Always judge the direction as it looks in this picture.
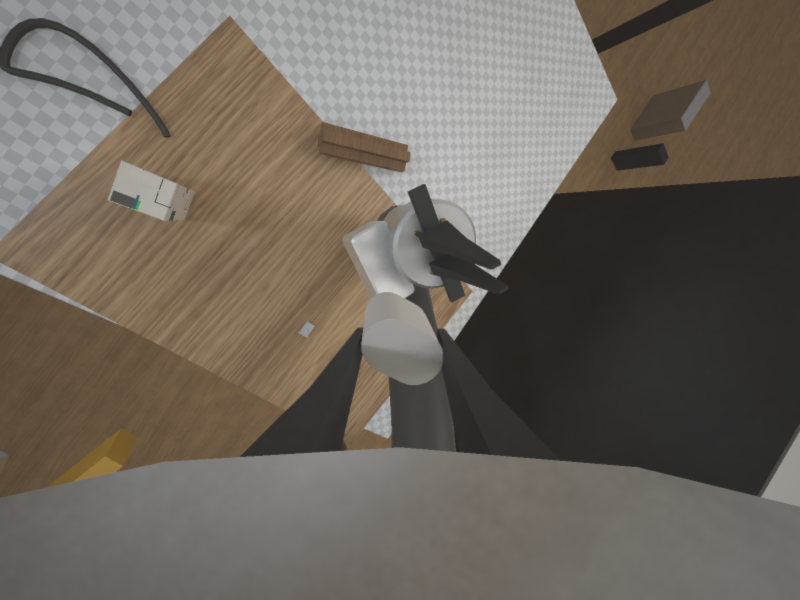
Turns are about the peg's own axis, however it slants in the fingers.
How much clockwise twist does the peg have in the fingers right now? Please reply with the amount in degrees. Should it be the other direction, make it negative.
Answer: 30

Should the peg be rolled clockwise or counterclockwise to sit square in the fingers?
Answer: Counterclockwise
